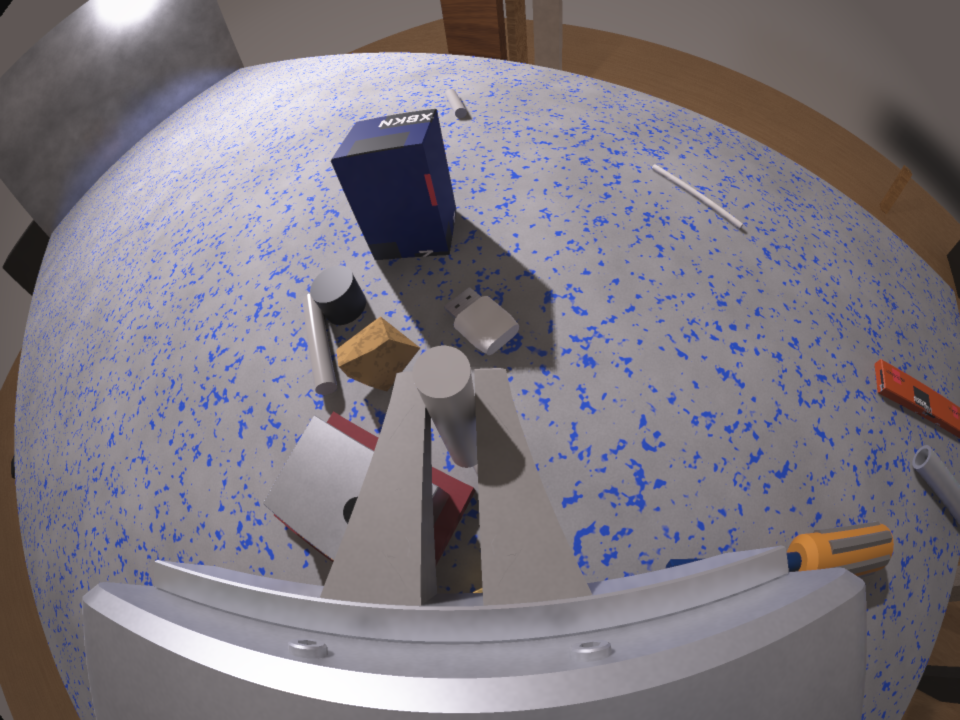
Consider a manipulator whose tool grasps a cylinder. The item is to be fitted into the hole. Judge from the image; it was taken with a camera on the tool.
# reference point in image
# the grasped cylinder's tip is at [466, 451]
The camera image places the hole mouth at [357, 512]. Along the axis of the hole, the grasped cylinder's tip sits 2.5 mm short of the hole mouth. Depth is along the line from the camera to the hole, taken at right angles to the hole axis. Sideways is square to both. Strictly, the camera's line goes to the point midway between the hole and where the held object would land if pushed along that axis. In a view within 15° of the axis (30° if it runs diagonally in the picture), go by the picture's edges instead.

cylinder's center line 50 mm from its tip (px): [441, 372]
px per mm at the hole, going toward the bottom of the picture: 3.2
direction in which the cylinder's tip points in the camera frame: [0.01, 0.46, 0.89]
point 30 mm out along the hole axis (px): [304, 496]
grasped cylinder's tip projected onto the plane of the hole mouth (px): [468, 453]
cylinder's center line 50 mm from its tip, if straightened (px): [422, 373]

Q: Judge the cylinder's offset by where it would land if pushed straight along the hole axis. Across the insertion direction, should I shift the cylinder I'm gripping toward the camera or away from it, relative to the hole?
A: I should shift it away from the camera.

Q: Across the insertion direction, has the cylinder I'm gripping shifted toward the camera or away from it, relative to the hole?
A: It has shifted toward the camera.

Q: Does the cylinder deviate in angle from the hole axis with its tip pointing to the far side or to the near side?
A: far side

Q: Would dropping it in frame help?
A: Yes
